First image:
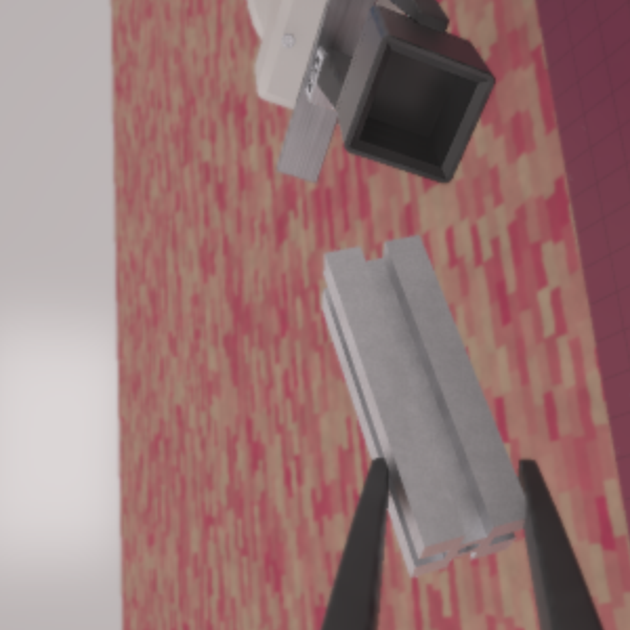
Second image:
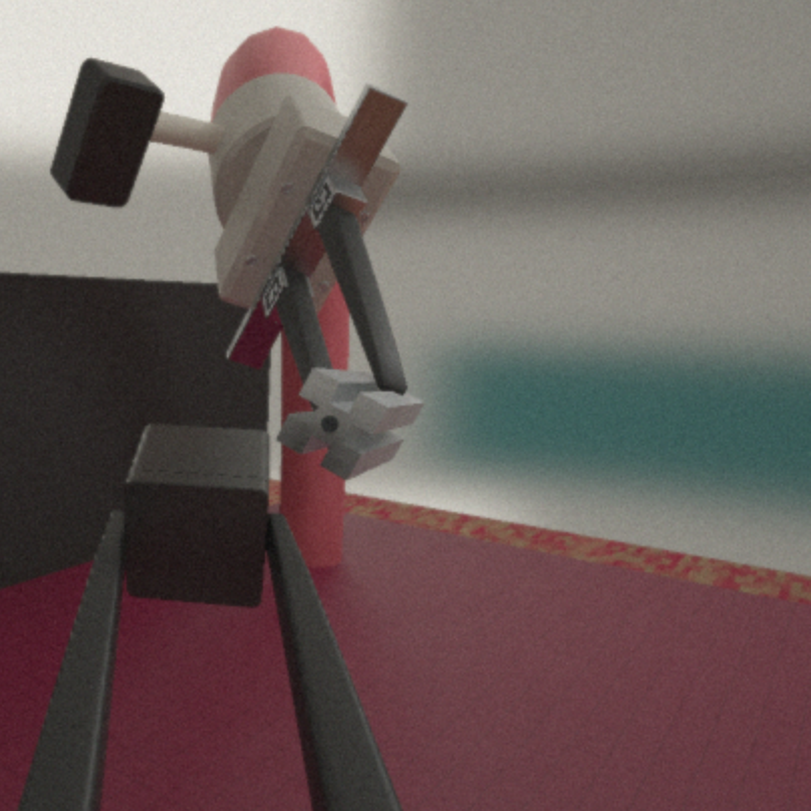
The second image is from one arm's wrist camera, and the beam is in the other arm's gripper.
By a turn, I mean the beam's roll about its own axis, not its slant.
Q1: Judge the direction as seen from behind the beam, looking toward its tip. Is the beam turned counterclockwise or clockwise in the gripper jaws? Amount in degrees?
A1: Clockwise, 8 degrees
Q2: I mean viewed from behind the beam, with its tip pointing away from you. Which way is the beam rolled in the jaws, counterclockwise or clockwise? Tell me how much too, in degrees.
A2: Clockwise, 8 degrees
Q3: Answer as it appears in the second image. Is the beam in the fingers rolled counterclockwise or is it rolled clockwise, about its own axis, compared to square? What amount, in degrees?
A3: Counterclockwise, 8 degrees
